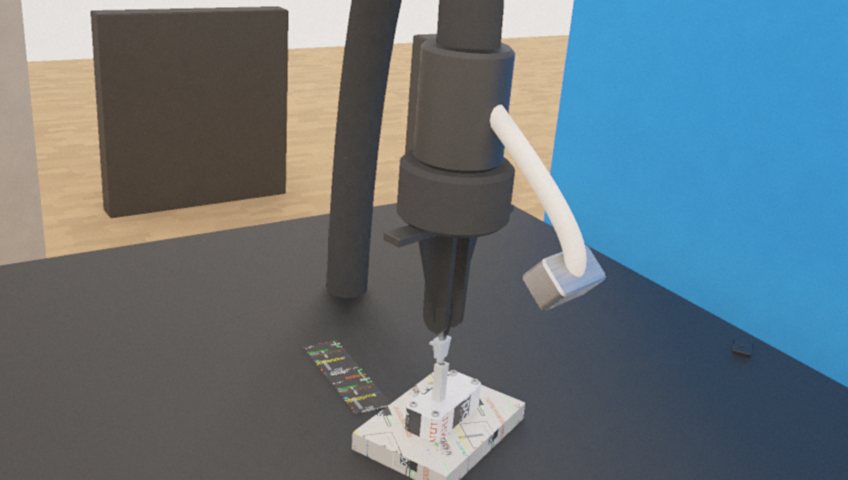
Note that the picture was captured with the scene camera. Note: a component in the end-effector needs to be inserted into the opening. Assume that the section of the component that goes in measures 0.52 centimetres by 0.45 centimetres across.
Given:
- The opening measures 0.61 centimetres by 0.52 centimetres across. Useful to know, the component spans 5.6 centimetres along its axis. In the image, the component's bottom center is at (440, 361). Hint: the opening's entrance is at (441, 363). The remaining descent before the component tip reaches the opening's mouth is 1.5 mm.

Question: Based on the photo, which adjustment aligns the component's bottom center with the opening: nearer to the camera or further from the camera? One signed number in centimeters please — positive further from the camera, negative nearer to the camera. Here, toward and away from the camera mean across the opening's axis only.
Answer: -0.04
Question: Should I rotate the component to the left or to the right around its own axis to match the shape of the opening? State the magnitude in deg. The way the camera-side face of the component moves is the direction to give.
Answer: Unclear from this view: probably between 10° left and 55° right. I'd look again from closer, or from another side.
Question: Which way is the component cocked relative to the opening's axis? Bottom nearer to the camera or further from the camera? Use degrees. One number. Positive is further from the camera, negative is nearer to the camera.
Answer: 0
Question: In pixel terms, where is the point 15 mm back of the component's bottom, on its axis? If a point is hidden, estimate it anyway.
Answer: (441, 344)
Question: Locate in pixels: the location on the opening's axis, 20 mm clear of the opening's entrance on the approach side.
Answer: (443, 340)
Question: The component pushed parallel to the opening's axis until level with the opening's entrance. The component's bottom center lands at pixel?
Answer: (439, 363)
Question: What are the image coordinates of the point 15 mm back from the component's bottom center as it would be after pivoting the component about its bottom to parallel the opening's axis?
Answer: (441, 344)
